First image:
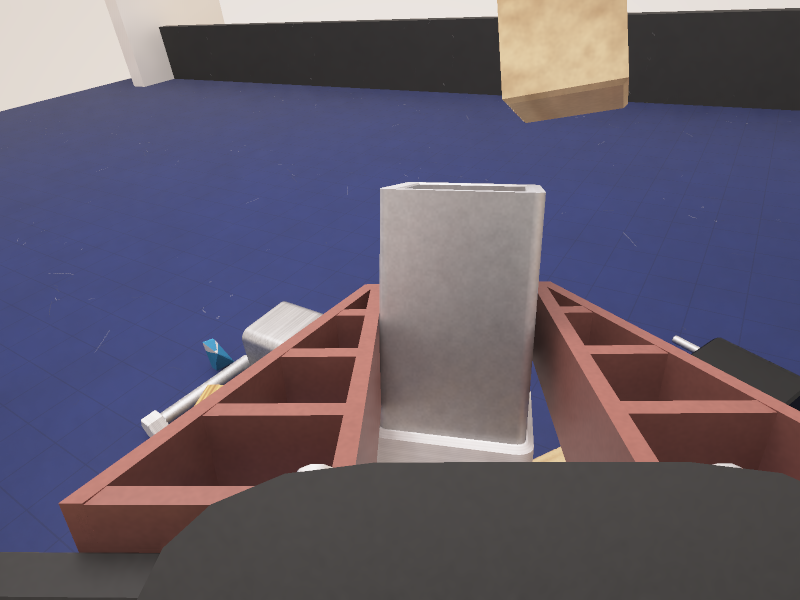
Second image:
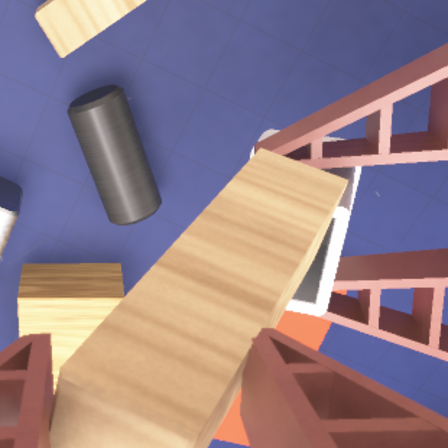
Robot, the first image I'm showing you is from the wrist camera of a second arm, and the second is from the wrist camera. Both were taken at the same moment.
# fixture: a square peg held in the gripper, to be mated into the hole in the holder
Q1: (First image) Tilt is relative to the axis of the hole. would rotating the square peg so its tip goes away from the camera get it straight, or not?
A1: yes
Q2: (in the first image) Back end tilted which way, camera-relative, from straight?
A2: Away from the camera.
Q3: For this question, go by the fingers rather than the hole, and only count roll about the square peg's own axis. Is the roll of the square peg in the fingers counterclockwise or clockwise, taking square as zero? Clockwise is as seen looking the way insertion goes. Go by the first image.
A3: Clockwise
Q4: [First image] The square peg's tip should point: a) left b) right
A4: a
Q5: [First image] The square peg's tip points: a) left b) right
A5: b
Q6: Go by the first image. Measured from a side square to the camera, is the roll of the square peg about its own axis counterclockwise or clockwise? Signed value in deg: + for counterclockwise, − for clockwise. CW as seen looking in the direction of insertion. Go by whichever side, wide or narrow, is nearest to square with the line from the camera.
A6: -5
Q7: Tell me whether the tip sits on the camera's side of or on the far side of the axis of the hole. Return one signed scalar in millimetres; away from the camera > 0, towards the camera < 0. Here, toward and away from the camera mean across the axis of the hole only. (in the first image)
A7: -0.8
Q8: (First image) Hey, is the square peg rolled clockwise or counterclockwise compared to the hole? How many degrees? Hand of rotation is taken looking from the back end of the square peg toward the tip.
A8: 10° clockwise
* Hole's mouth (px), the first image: (466, 186)
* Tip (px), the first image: (568, 106)
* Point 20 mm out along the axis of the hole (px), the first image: (471, 72)
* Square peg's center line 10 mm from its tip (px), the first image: (566, 46)
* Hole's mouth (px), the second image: (278, 254)
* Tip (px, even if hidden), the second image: (288, 203)
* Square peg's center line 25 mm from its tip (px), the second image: (254, 251)
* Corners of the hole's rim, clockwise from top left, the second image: (240, 203), (335, 218), (315, 303), (226, 287)
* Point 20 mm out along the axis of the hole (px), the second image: (267, 285)
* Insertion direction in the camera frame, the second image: [0.34, -0.44, 0.83]
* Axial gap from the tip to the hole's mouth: 14.1 mm
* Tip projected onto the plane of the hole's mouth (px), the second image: (295, 185)
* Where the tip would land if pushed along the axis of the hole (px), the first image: (561, 188)
